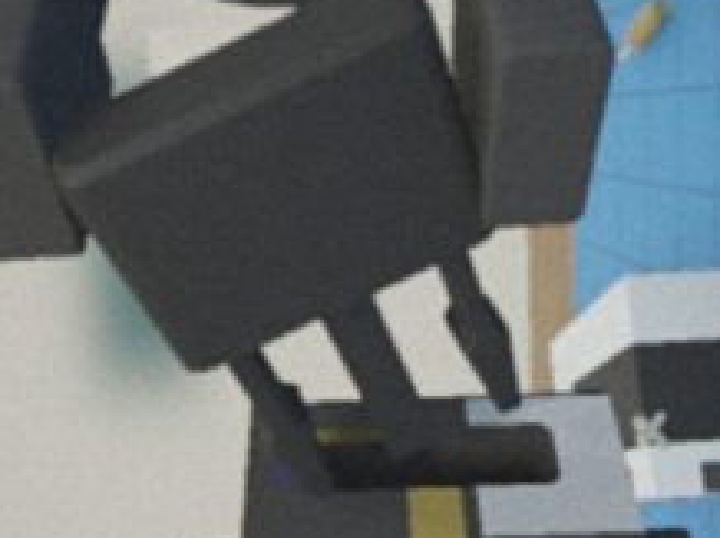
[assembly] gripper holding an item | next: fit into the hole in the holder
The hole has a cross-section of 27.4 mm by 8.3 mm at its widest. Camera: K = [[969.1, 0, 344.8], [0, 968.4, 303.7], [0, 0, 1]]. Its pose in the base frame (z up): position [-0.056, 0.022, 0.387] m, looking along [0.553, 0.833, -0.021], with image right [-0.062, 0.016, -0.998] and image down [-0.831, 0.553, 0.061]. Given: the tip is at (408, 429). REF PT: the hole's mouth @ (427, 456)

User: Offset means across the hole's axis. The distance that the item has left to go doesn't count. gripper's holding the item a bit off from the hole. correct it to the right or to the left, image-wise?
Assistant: to the right

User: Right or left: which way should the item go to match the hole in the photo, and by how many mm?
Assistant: Right, 2.0 mm

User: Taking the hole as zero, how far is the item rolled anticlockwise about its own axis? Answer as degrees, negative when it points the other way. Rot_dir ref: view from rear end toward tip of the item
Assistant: 15

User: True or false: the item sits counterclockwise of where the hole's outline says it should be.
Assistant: True.

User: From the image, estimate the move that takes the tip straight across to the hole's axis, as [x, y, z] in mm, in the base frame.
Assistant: [-0.8, -0.2, -1.9]

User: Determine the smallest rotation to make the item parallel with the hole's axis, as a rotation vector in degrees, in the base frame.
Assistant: [16, 4, 0]

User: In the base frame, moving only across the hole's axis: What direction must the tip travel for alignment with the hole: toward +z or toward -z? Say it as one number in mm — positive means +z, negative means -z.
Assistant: -1.9

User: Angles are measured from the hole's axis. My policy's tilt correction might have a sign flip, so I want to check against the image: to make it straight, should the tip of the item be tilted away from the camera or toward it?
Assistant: The tip should be tilted toward the camera.

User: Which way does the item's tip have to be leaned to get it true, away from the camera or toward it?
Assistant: Toward

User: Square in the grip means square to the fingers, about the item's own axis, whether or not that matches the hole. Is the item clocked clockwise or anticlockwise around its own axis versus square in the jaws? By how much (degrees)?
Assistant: Anticlockwise, 14°

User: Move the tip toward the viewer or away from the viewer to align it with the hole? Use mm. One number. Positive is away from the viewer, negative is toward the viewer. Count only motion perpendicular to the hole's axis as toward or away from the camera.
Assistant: -0.6

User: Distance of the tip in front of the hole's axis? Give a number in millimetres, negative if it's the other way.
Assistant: -0.6

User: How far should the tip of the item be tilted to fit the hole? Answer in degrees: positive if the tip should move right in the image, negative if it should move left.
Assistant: -17°

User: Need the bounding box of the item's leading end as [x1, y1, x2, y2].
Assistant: [298, 360, 524, 502]

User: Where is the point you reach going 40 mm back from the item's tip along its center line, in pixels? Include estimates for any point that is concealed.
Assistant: (256, 120)

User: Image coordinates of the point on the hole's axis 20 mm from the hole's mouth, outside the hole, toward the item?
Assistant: (429, 321)

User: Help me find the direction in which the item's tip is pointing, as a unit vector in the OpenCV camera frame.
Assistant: [0.33, 0.68, 0.65]

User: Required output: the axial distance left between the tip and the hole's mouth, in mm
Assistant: 3.7 mm

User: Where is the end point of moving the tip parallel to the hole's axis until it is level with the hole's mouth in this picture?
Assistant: (408, 452)
